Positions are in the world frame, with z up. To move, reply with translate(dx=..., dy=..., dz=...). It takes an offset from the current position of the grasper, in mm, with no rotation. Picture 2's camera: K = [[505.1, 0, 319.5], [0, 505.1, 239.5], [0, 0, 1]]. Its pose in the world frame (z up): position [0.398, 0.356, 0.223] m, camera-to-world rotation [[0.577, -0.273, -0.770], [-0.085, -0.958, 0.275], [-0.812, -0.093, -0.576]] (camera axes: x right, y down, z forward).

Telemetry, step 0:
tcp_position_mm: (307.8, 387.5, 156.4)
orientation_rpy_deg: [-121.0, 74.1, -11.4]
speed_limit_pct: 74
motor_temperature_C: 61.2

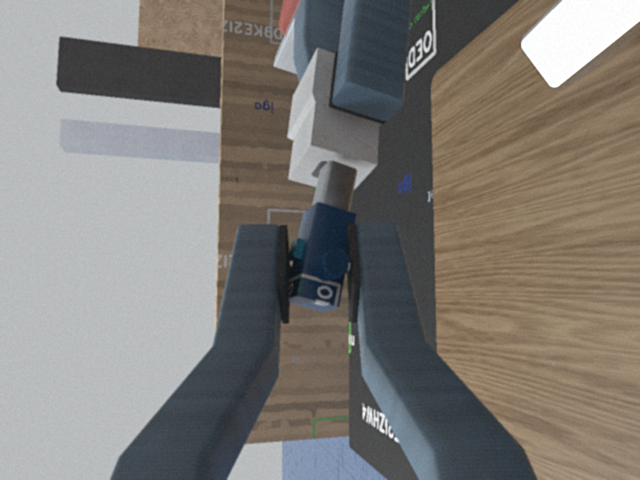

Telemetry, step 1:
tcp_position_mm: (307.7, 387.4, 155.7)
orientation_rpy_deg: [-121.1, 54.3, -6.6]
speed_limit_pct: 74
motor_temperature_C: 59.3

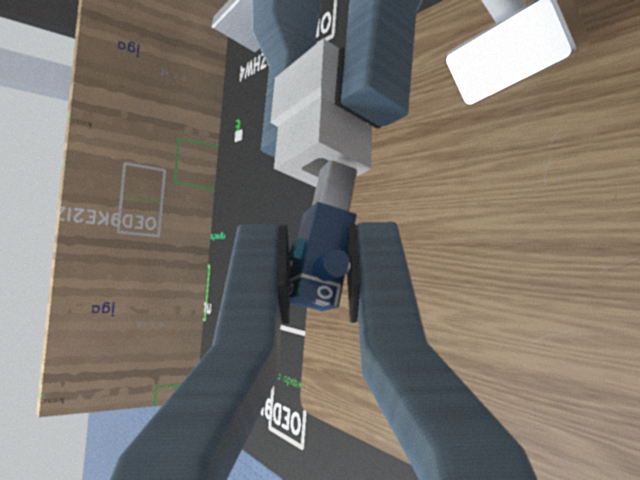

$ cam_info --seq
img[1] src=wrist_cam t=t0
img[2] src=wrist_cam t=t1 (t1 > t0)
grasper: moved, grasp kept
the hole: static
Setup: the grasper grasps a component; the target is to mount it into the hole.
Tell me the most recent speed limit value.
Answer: 74%
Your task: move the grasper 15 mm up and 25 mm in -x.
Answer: translate(dx=-25.0, dy=0.0, dz=15.0)
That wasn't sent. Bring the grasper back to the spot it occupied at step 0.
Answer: translate(dx=0.1, dy=0.1, dz=0.7)
